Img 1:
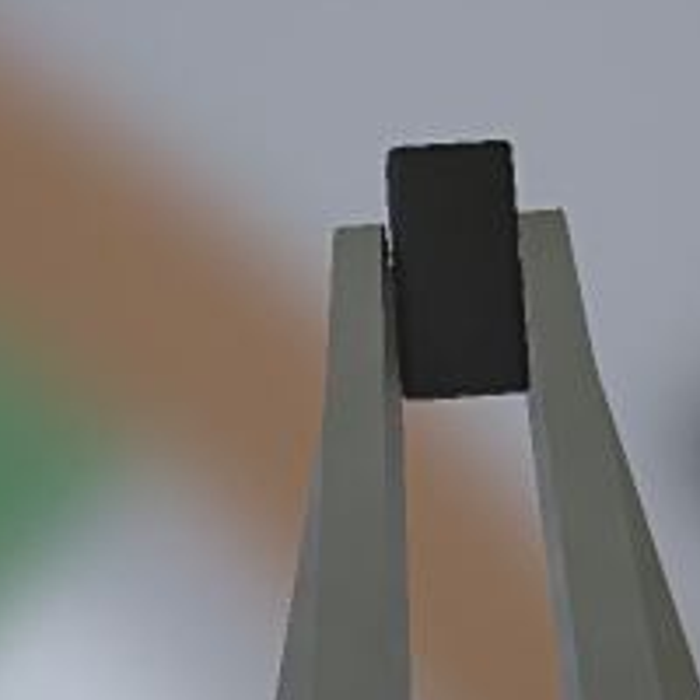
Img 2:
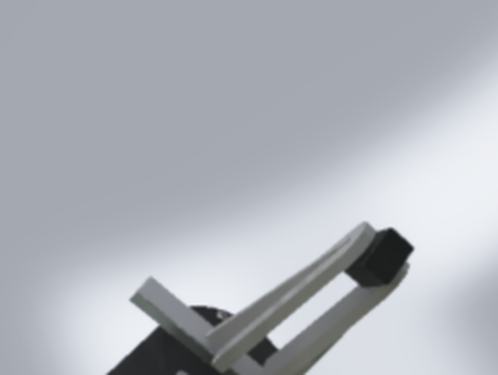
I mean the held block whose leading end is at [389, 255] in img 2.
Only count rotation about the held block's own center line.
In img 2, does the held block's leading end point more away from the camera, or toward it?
Toward
